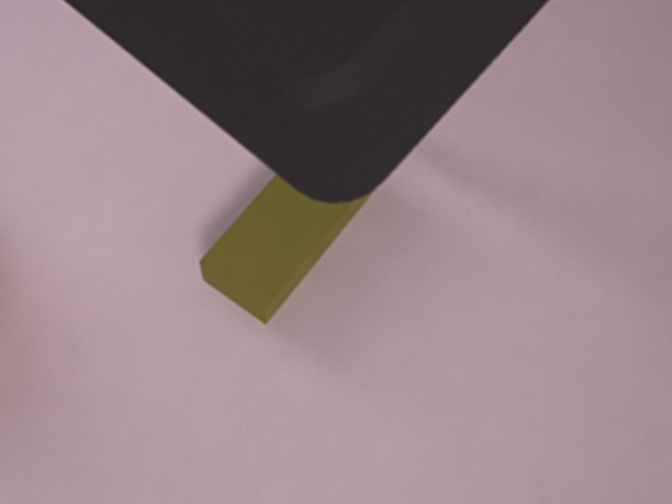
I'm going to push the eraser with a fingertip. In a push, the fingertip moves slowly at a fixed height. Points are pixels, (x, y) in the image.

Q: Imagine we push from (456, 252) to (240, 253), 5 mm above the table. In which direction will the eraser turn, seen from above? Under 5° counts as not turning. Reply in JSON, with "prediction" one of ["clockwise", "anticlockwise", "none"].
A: {"prediction": "clockwise"}
